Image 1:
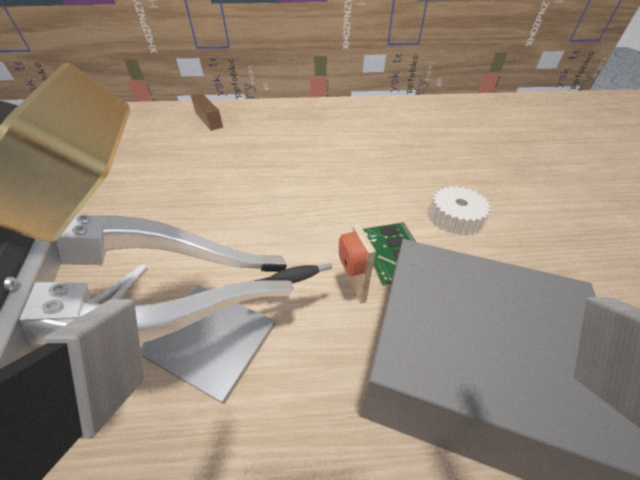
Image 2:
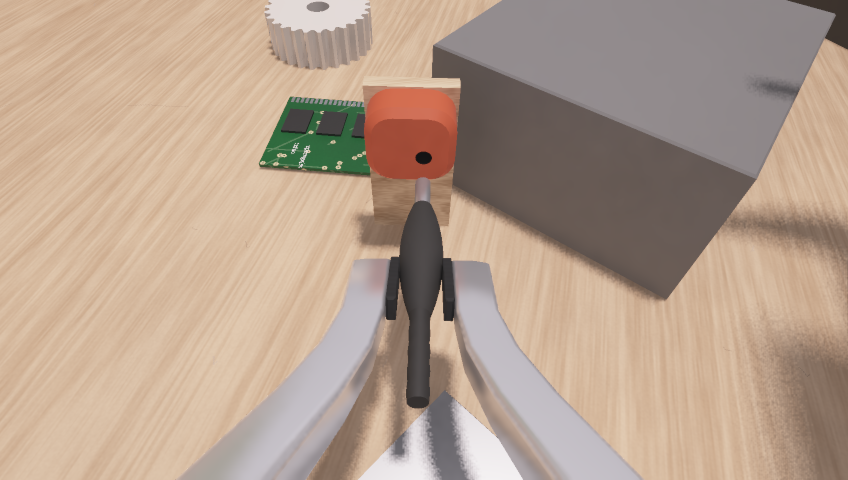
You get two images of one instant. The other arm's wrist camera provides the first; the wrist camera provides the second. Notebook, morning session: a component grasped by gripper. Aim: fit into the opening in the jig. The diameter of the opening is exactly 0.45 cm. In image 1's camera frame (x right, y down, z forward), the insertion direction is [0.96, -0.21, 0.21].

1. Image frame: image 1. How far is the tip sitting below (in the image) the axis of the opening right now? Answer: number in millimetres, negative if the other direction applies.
0.1

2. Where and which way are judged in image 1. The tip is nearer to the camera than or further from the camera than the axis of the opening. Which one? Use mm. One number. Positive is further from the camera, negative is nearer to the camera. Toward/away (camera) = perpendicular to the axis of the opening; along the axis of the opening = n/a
0.1

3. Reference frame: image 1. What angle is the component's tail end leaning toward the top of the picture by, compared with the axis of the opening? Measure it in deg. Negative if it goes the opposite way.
0

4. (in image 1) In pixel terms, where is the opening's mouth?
(345, 262)

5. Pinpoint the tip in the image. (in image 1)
(331, 265)

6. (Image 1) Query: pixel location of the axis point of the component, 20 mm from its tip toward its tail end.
(300, 273)

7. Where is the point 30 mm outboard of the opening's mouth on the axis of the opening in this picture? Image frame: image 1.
(299, 273)

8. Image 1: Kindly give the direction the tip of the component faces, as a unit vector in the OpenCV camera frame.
[0.96, -0.21, 0.21]

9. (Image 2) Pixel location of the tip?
(423, 182)

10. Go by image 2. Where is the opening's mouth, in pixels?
(423, 158)

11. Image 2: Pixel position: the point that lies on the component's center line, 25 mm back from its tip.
(421, 261)

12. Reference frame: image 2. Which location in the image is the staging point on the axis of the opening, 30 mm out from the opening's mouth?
(421, 245)

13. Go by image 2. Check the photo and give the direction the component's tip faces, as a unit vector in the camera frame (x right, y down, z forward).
[0.01, -0.77, 0.63]

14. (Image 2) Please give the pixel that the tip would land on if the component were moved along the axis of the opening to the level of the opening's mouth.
(423, 158)

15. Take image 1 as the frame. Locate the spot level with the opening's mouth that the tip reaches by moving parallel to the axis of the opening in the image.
(345, 262)

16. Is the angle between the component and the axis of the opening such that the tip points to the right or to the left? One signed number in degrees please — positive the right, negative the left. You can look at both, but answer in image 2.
0
